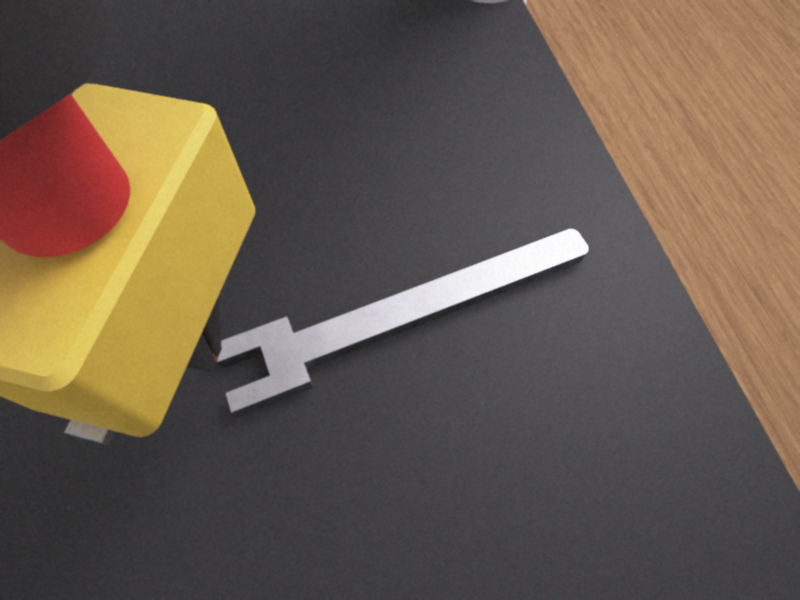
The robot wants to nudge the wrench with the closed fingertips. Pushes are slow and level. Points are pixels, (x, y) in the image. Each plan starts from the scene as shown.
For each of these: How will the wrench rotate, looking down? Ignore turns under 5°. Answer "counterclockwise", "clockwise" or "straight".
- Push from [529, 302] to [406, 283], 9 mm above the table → counterclockwise
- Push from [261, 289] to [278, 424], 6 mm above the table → counterclockwise
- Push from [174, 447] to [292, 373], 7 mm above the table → straight
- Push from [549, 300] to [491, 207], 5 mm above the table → counterclockwise
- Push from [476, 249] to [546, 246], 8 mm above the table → straight
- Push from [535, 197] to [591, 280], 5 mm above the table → clockwise
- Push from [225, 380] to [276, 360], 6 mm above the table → straight
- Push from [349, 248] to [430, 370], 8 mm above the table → counterclockwise
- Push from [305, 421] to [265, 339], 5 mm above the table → clockwise
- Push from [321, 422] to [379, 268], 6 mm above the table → clockwise
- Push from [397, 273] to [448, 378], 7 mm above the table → clockwise
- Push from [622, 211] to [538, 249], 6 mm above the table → straight
